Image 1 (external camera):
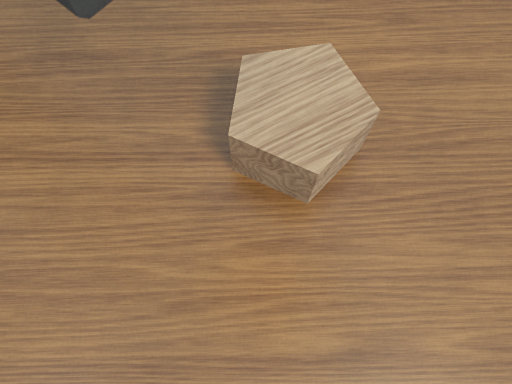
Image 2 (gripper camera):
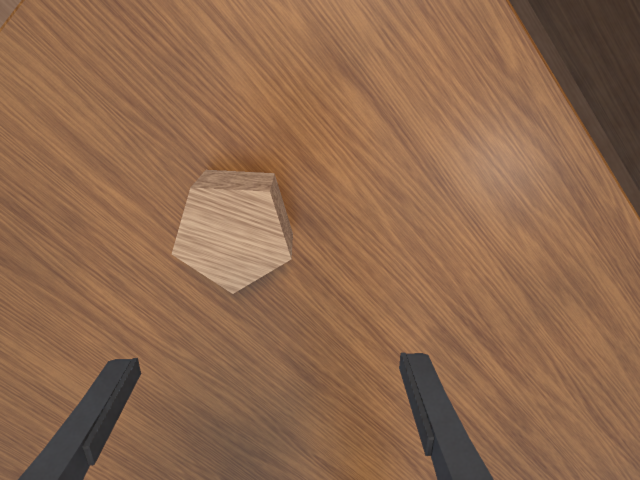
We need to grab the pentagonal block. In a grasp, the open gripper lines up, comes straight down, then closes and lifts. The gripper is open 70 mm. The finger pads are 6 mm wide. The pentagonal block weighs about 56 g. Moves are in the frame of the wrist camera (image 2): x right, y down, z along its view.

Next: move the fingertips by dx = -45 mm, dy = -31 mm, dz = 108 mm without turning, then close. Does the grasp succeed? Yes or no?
No

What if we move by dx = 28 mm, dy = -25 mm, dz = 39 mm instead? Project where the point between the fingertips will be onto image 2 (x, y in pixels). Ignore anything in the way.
[361, 262]

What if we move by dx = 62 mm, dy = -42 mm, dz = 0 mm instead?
[499, 206]

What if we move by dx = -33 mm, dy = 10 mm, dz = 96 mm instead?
[228, 325]

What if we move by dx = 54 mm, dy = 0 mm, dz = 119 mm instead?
[393, 299]
